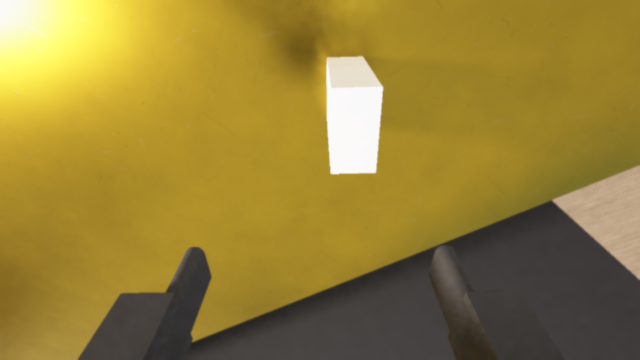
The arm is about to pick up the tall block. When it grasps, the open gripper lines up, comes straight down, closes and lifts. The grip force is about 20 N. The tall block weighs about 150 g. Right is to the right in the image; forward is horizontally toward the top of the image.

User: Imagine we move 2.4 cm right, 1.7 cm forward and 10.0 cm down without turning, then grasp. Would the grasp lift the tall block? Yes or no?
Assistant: Yes
